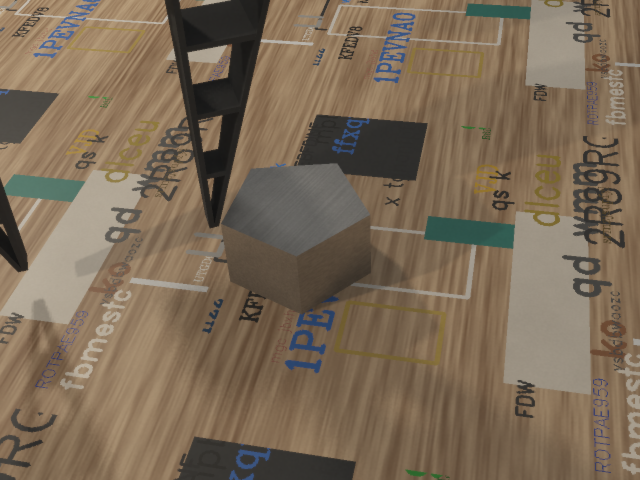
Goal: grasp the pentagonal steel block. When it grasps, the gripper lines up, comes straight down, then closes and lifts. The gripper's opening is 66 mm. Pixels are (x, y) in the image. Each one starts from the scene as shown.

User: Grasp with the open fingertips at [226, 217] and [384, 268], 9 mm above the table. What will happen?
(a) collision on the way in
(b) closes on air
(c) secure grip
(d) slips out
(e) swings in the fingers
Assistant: c

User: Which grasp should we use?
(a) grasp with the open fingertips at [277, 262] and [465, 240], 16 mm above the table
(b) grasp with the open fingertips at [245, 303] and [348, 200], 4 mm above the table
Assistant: (b)

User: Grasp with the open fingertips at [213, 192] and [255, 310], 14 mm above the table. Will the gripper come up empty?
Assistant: Yes.

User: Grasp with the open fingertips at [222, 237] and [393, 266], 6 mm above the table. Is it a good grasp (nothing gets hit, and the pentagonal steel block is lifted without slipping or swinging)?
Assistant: Yes.

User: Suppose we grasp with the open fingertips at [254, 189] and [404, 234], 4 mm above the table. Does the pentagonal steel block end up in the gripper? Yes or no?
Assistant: No

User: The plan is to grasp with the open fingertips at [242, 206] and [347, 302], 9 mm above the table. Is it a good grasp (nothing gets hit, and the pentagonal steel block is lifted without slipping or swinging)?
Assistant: Yes
